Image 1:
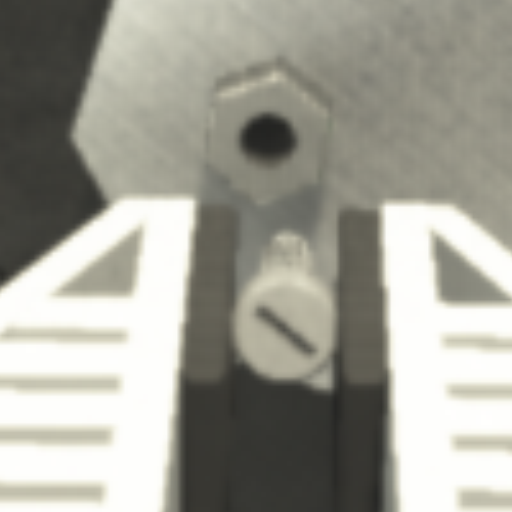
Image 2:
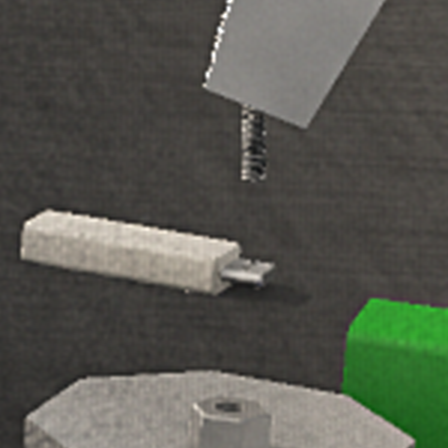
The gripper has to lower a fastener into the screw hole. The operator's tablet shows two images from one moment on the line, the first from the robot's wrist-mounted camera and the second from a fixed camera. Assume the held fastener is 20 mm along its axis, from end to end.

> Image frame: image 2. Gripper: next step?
Swing the fastener's back end 5.3° right, pivoting on its leading end. Move the fastener 1.6 mm towards the camera. Then guide it straight in.
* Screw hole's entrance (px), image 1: (267, 140)
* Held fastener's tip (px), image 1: (287, 257)
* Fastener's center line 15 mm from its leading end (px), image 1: (285, 311)
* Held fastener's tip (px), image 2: (254, 177)
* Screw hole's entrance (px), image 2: (231, 407)
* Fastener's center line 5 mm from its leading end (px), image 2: (254, 138)
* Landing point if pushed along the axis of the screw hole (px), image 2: (233, 403)
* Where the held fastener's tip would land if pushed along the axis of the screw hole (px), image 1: (289, 143)
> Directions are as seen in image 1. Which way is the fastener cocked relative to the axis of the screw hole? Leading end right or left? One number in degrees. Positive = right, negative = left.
-0.1
